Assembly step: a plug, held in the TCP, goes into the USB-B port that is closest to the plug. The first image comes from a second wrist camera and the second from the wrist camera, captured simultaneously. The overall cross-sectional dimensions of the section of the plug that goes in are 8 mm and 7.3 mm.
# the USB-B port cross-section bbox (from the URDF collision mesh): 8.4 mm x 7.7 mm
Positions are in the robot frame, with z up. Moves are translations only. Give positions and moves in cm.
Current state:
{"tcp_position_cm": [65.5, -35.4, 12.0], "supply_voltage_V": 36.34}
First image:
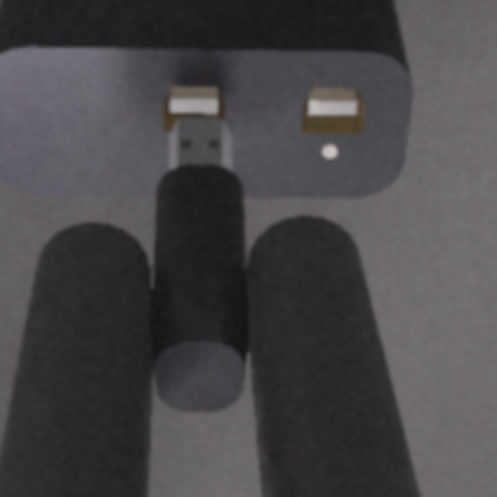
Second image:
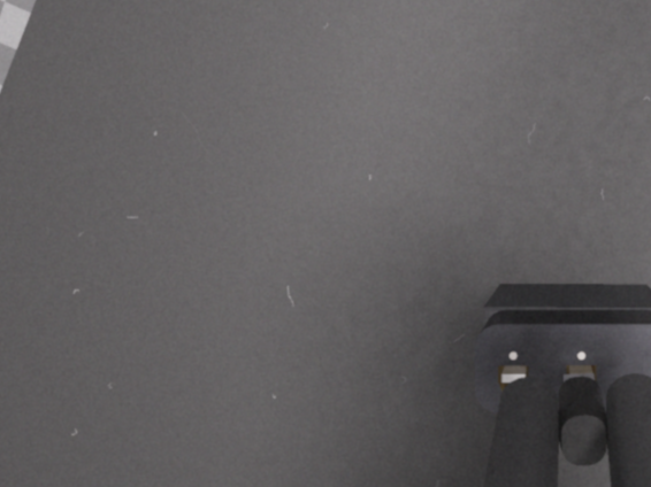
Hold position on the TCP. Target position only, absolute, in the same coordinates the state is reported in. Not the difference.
[65.5, -35.4, 12.0]

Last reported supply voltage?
36.34 V
